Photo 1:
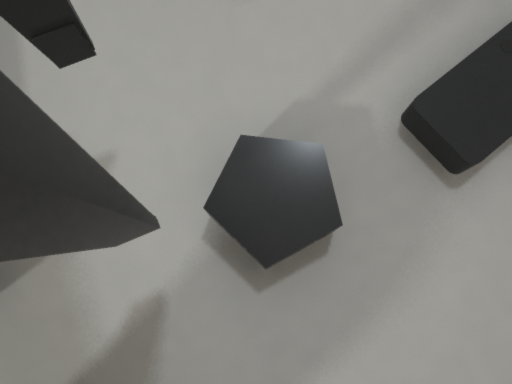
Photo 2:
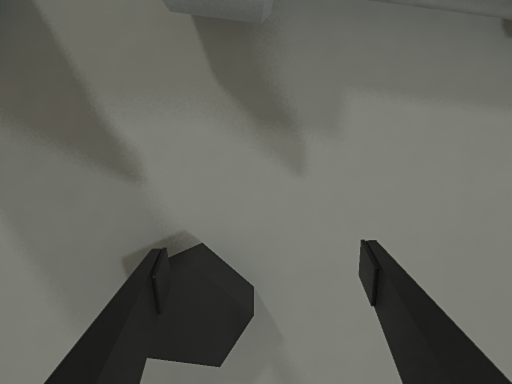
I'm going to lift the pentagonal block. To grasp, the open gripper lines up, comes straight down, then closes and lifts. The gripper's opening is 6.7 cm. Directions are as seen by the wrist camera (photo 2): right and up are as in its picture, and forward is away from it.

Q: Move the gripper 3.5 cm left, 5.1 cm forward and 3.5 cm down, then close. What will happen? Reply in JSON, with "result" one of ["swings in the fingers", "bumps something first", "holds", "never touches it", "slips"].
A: {"result": "holds"}

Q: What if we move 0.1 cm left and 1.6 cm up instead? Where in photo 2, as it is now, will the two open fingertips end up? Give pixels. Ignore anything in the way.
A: [167, 220] and [356, 212]

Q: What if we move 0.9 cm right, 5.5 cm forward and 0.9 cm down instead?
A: [212, 262] and [350, 257]
